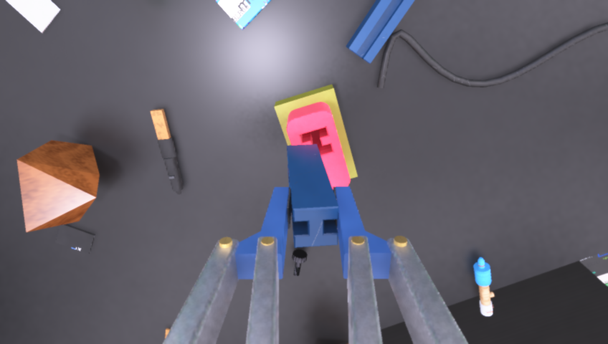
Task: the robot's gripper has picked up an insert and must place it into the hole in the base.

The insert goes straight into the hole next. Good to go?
No. Tilt the insert's rear end 4 degrees left, pivoting on its tip. Twist it 16 degrees counterclockwise, as seen from its rear end. Move the insert 10.3 mm right. Then push it straight in.
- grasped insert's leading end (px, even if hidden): (302, 158)
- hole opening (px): (316, 143)
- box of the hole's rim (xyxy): [299, 128, 332, 158]
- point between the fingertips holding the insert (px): (312, 197)
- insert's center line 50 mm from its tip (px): (309, 192)
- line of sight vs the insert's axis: 21 degrees
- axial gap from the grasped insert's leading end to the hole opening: 27.5 mm
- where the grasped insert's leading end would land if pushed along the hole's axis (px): (302, 144)
